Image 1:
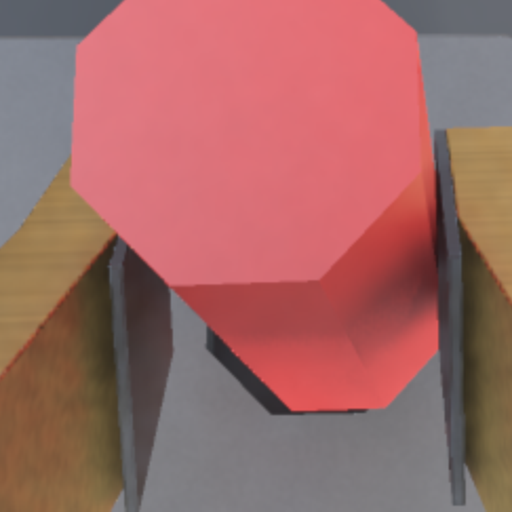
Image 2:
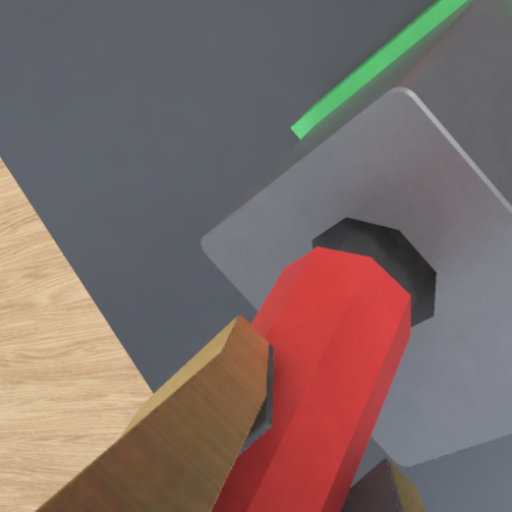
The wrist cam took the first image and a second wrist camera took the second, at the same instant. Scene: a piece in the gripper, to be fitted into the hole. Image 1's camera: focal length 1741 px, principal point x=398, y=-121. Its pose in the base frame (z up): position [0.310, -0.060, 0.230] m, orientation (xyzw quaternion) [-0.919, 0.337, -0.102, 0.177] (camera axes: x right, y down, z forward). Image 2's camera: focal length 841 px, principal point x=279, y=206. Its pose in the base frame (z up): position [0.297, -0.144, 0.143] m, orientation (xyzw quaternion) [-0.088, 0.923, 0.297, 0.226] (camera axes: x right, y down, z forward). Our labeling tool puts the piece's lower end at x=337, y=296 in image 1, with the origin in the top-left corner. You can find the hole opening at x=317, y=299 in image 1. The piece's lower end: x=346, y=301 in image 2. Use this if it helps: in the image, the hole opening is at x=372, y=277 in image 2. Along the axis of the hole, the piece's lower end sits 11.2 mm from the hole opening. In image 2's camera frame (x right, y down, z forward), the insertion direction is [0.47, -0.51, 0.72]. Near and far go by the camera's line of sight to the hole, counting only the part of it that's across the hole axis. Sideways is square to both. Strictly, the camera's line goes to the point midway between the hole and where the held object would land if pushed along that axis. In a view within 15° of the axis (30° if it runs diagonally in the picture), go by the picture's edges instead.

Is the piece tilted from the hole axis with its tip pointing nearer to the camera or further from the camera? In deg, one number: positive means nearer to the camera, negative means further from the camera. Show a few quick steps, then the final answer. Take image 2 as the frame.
If it were straight, the piece would be seen about 46° from end-on
It's seen about 48° from end-on
Its rear end leans 48 - 46 = 2° further from the camera, so its tip points nearer to the camera
Answer: 2
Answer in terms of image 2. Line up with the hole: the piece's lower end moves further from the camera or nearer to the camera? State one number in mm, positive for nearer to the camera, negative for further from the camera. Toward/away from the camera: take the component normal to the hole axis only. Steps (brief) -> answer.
Tip at x=346, y=301, hole at x=372, y=277
Gap along the axis ≈ 11.2 mm
Pushed straight in, it lands at x=370, y=267
Its miss has a component of 7.8 px nearer to the camera
Scale that way ≈ 3.76 px/mm
Offset = 7.8 / 3.76 = 2.1 mm
Answer: -2.1
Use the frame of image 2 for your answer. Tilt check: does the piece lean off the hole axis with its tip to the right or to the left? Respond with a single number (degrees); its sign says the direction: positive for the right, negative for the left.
-6
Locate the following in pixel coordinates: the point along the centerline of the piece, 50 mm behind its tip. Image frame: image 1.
x=288, y=195
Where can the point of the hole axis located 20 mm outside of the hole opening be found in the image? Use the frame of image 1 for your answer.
x=322, y=267
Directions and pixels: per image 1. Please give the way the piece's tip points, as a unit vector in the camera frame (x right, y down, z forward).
[0.05, 0.39, 0.92]
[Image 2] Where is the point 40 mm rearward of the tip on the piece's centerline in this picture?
x=258, y=481
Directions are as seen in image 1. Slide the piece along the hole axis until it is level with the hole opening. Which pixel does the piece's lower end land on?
x=333, y=313
